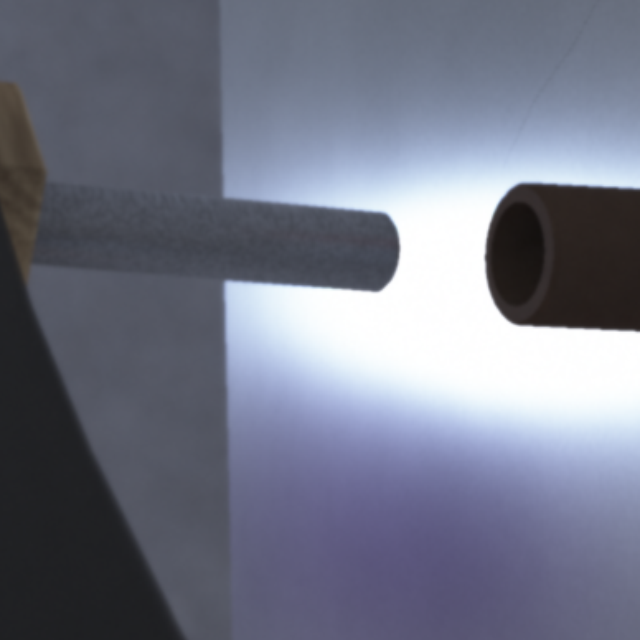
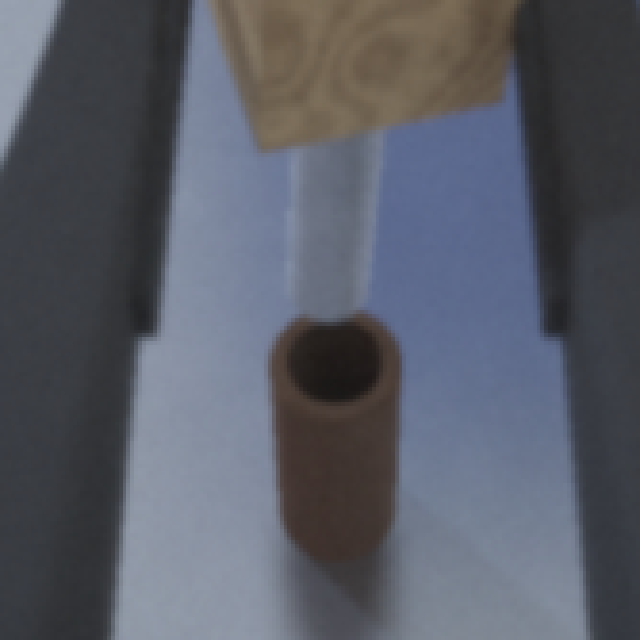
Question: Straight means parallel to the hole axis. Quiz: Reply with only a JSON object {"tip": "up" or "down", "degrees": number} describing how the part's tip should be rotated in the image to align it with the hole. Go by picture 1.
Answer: {"tip": "up", "degrees": 2}

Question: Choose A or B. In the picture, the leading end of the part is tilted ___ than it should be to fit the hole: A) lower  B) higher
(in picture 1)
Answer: A

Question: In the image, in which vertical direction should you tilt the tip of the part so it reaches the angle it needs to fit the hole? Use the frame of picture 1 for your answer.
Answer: Up

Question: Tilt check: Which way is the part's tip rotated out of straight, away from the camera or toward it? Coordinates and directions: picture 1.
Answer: The tip is rotated 2° away from the camera.

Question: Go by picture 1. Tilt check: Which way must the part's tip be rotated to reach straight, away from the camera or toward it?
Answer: The tip must be rotated 2° toward the camera.

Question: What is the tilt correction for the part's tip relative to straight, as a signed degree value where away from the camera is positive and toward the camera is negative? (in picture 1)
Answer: -2°
